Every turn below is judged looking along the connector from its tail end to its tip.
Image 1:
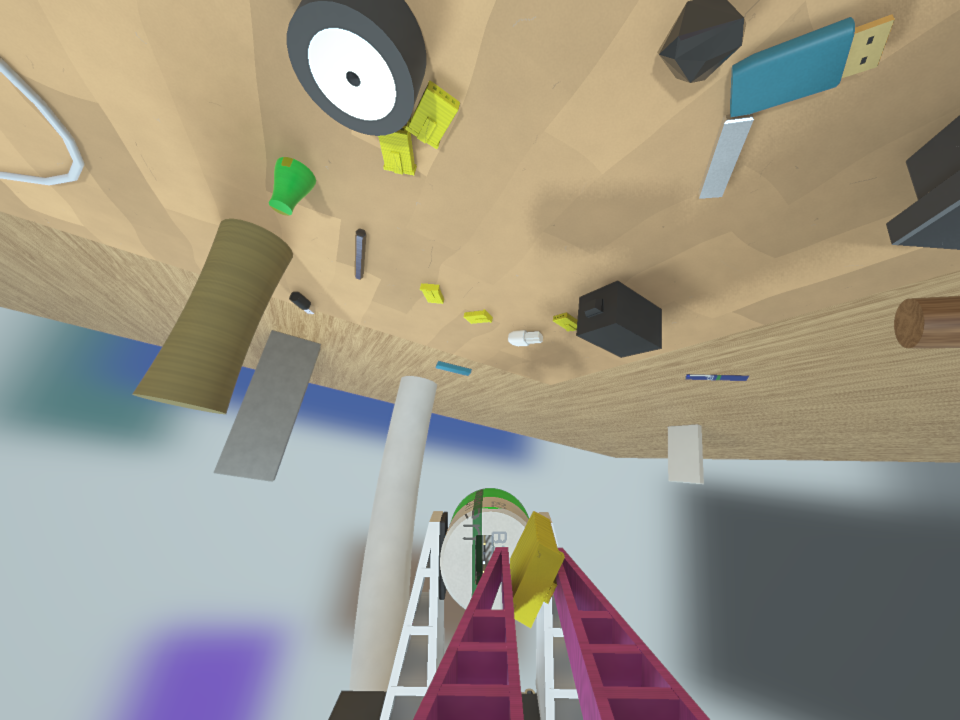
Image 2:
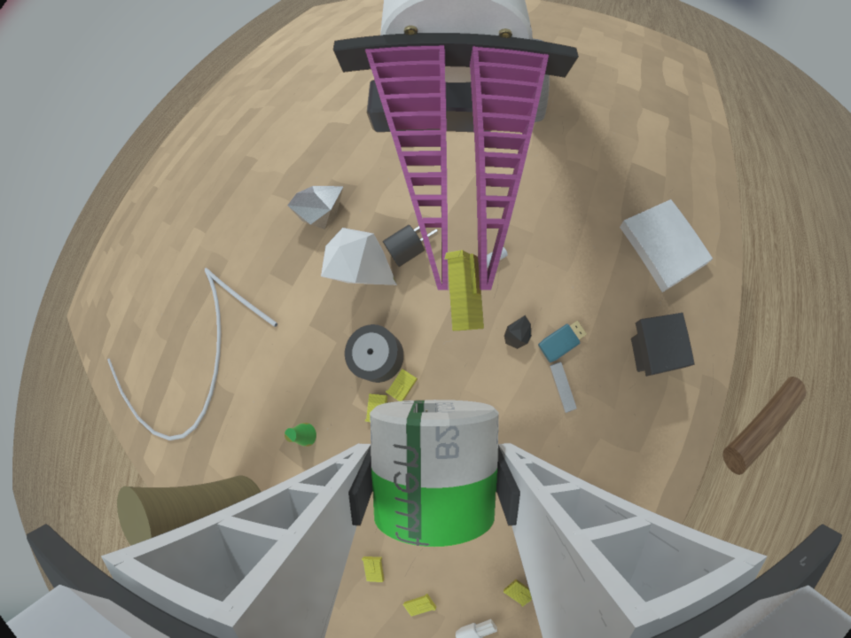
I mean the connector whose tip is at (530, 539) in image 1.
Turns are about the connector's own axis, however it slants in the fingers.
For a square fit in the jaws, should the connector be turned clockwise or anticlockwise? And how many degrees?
anticlockwise, 27°
